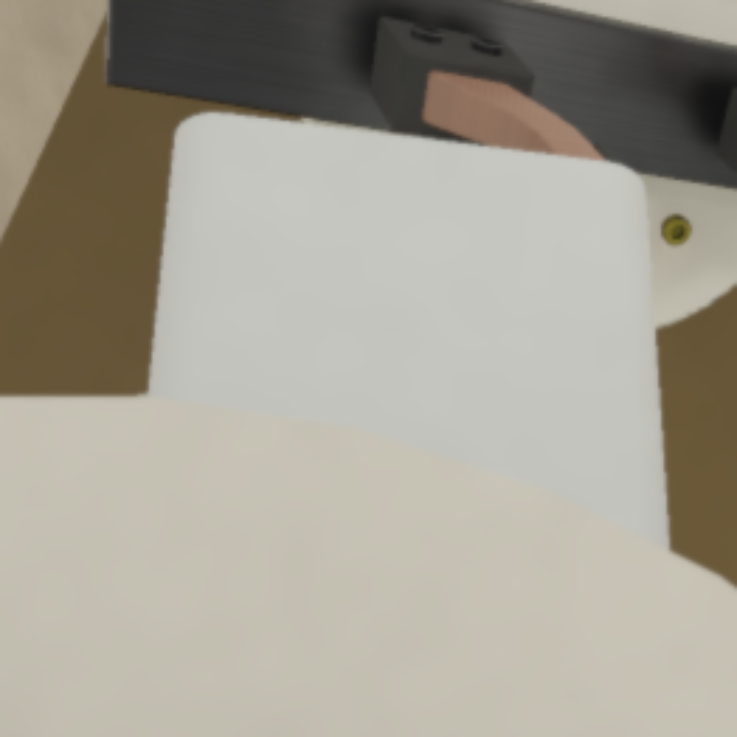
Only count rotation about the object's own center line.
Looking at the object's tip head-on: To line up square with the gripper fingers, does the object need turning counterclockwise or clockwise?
clockwise
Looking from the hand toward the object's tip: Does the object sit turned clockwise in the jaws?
yes
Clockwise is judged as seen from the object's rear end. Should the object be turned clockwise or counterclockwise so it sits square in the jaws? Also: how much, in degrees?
counterclockwise, 17°
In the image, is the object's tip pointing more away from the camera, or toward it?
away
